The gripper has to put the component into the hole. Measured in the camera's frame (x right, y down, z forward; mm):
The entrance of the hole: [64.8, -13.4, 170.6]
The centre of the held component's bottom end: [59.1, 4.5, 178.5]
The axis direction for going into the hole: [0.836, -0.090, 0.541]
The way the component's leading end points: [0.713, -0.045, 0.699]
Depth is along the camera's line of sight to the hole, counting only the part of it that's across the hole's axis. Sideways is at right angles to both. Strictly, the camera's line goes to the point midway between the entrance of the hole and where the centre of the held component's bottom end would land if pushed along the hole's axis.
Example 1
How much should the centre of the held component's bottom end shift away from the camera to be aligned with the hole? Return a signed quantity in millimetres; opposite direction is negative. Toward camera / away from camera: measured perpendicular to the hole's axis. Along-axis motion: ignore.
-11.2

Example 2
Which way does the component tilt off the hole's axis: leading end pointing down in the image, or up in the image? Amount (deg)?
1.6° down

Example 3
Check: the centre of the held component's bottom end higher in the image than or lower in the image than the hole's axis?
Lower

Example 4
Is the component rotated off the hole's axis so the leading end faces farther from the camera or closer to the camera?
Farther
